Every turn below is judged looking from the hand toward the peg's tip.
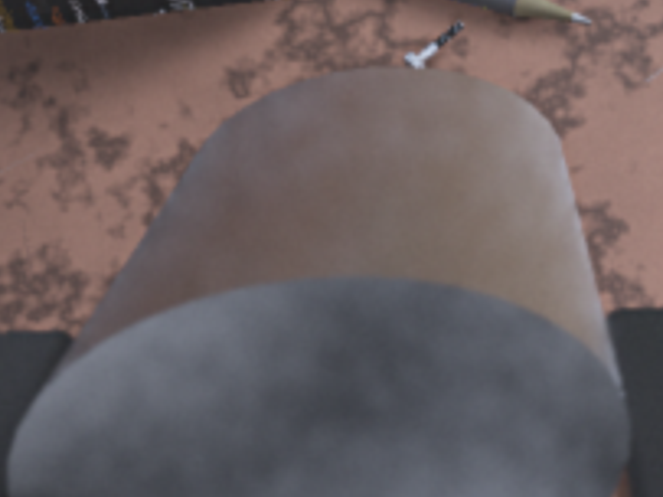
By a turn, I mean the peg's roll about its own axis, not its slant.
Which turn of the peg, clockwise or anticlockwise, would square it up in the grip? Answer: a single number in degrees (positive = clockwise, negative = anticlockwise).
4
